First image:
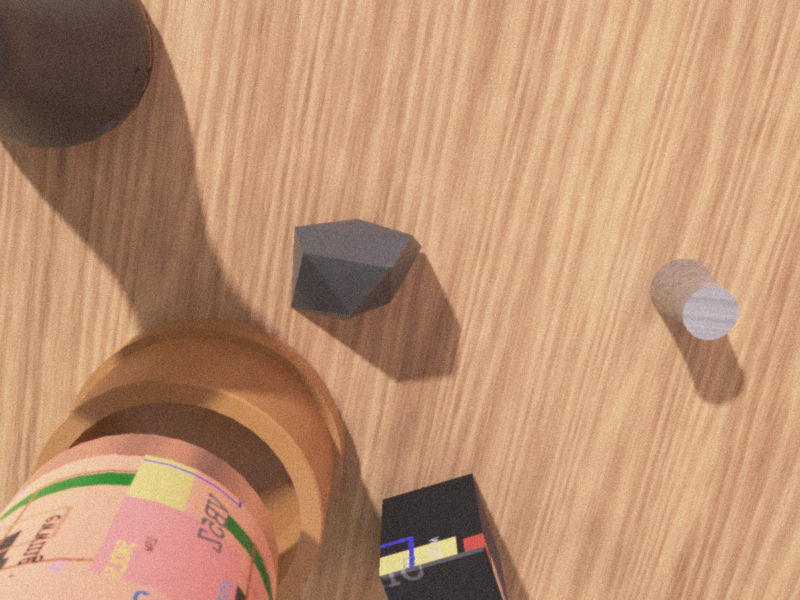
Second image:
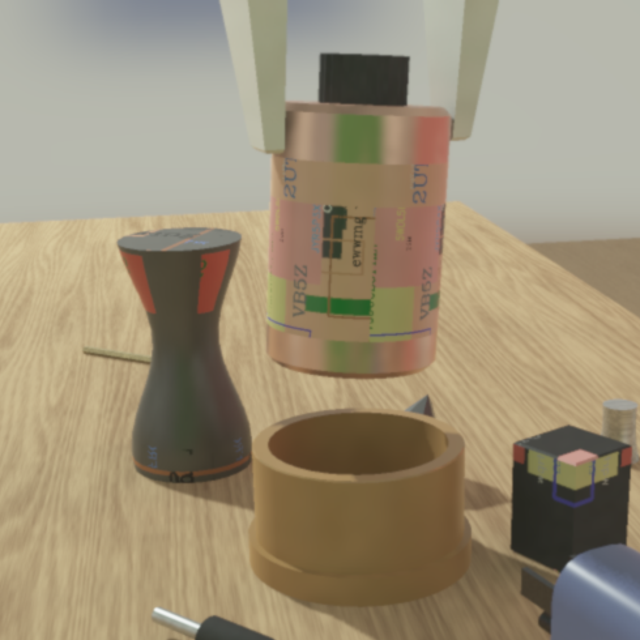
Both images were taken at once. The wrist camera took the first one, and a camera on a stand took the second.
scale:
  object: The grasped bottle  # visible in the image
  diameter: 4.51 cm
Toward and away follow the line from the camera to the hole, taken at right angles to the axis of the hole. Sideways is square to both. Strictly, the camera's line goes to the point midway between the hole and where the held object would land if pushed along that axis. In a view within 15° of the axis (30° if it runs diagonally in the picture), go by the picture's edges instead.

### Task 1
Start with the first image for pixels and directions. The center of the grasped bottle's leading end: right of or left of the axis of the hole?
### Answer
left
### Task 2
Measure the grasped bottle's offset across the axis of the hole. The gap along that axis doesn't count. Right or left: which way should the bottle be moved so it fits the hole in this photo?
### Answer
right
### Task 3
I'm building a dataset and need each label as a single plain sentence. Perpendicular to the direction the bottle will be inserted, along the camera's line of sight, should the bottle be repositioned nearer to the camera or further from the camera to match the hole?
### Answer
It should be repositioned further from the camera.
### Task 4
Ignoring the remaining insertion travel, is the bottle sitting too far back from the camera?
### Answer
No.
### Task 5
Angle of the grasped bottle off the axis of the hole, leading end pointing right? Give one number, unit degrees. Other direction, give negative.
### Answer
-3
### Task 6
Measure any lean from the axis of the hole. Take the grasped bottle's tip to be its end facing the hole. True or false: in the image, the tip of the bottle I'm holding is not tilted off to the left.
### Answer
False
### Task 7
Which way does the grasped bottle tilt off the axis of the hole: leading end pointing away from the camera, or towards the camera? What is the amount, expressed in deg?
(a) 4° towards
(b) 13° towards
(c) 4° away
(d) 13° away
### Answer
c
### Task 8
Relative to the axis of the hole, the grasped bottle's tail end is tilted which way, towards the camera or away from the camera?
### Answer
towards
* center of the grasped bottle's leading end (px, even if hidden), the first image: (143, 555)
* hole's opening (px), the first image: (175, 519)
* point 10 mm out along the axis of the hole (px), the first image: (161, 547)
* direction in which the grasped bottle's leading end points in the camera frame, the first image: [-0.08, -0.24, 0.97]
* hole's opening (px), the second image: (357, 441)
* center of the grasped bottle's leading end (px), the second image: (350, 360)
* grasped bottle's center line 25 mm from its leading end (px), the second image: (354, 267)
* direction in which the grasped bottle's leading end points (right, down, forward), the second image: [-0.04, 0.97, 0.25]
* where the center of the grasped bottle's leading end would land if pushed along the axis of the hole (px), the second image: (351, 435)
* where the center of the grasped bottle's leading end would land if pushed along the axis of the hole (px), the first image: (174, 494)
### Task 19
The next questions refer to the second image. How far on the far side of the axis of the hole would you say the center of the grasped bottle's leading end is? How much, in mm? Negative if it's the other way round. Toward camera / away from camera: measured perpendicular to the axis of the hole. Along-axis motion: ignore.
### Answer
5
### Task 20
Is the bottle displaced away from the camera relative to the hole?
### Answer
Yes
